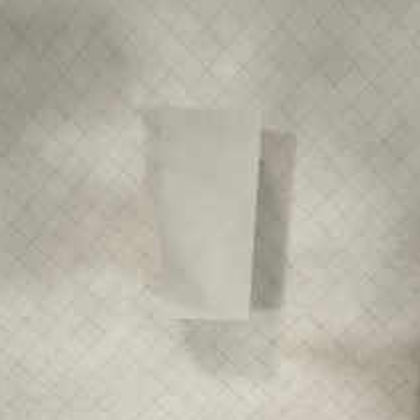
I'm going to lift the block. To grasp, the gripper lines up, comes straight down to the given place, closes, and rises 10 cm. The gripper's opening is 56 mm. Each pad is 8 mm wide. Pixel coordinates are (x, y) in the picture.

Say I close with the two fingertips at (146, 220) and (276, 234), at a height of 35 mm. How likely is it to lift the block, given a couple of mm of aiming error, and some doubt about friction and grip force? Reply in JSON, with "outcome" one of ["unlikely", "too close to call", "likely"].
{"outcome": "too close to call"}
